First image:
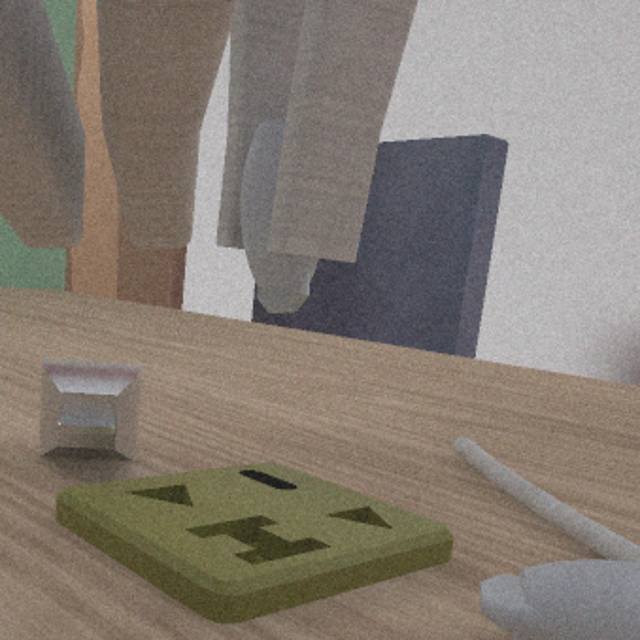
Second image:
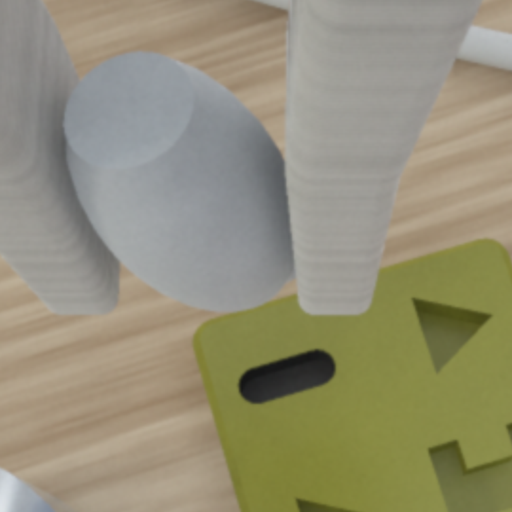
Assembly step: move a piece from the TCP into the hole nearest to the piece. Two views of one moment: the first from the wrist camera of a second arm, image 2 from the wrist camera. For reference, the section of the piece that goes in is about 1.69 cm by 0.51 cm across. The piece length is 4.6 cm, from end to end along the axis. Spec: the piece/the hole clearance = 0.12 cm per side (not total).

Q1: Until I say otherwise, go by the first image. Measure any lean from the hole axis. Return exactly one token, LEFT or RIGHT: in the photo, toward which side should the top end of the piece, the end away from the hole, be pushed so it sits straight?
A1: RIGHT
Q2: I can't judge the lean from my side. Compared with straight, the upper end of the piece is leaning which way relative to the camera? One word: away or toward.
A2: away
